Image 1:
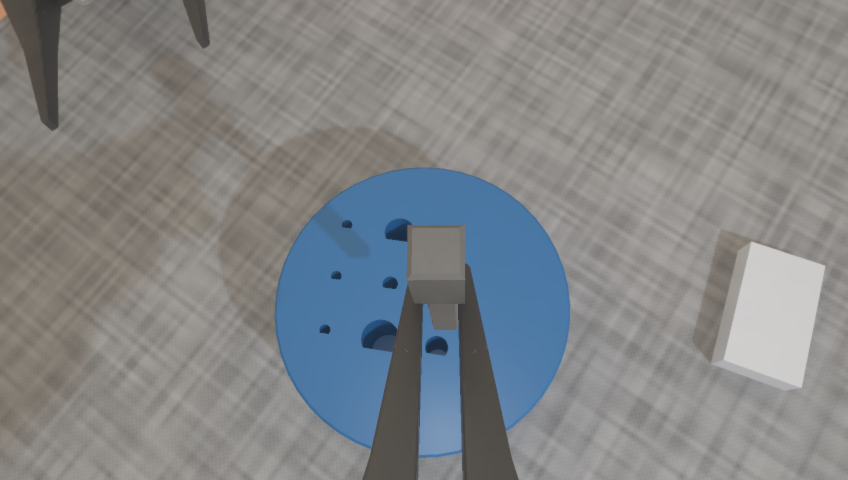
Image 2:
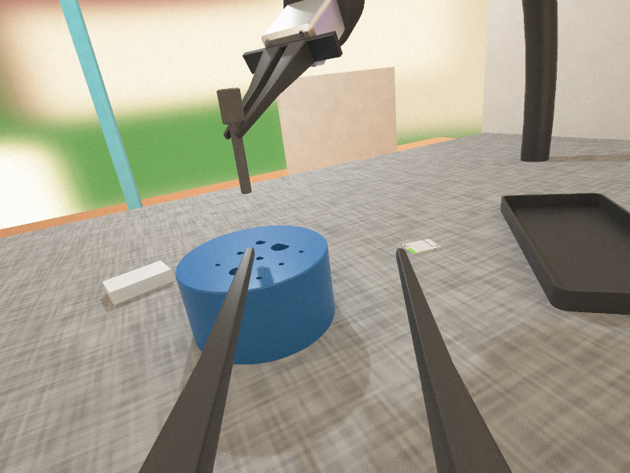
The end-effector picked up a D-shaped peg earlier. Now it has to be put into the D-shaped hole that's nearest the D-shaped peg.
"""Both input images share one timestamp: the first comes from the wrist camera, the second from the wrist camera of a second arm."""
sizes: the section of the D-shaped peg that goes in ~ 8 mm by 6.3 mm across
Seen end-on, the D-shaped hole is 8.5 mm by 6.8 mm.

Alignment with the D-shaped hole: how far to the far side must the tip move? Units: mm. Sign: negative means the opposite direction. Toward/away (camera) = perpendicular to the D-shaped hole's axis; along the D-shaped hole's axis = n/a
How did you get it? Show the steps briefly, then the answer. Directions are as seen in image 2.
Tip at [246, 192], D-shaped hole at [260, 242]
Gap along the axis ≈ 41.4 mm
Pushed straight in, it lands at [256, 242]
Its miss has a component of 0.6 px to the far side
Scale that way ≈ 0.46 px/mm
Offset = 0.6 / 0.46 = 1.3 mm
Answer: -1.3
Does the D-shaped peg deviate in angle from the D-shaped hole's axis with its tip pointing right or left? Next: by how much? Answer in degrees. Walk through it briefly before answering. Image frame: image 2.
Tip at [246, 192]
50 mm back along its center line: [234, 124]
If it were straight, that would be at [233, 124]
The difference has a component of 1.1 px right
At about 1.44 px/mm, that's 1.1 / 1.44 = 0.8 mm
Its rear end leans asin(0.8 / 50) = 1° that way, so its tip points left
Answer: 1° left
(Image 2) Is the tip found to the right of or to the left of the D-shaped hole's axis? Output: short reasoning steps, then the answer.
Tip at [246, 192], D-shaped hole at [260, 242]
Gap along the axis ≈ 41.4 mm
Pushed straight in, it lands at [256, 242]
Its miss has a component of 4.3 px left
Scale that way ≈ 1.26 px/mm
Offset = 4.3 / 1.26 = 3.4 mm
Answer: Left
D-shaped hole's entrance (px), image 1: [436, 347]
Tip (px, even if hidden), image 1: [445, 323]
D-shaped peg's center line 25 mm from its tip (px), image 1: [443, 305]
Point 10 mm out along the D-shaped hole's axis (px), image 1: [436, 343]
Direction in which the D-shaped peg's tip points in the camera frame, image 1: [0.06, 0.32, 0.95]
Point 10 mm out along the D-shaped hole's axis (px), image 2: [258, 230]
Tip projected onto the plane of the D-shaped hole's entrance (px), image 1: [445, 344]
